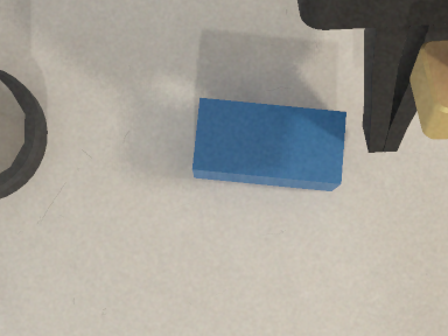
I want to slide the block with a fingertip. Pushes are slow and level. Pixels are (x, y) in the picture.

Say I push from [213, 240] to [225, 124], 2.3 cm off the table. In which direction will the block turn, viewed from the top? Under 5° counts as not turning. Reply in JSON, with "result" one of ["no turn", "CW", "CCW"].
{"result": "CW"}
